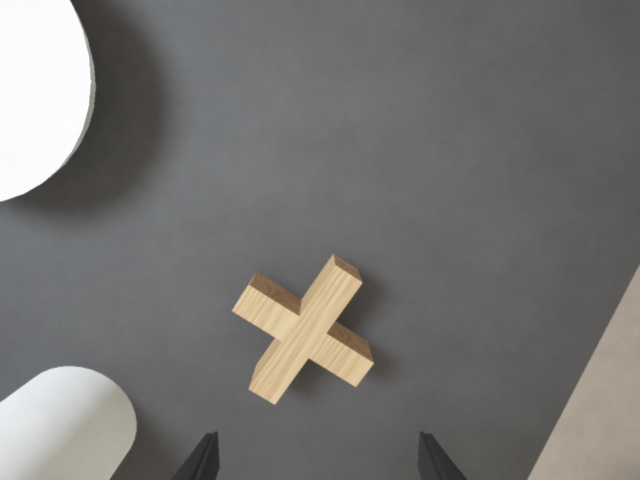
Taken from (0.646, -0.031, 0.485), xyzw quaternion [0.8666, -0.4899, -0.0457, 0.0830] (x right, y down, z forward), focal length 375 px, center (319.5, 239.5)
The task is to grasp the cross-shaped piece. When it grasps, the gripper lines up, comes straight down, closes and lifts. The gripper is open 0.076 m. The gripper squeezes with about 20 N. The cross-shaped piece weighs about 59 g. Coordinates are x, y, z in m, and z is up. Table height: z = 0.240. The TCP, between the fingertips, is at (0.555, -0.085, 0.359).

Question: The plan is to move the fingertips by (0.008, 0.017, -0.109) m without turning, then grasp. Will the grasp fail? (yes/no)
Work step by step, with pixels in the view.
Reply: Open fingertips: (245, 305) and (360, 305)
Their height above the table: 0.010 m
Way in: a finger hits the cross-shaped piece at (238, 305).
Answer: yes

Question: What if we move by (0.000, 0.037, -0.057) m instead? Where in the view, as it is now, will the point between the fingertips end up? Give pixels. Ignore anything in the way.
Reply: (258, 336)

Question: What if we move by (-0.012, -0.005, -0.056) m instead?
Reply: (315, 393)

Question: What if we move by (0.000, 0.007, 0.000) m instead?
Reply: (302, 440)

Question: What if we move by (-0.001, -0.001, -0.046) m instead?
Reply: (319, 384)
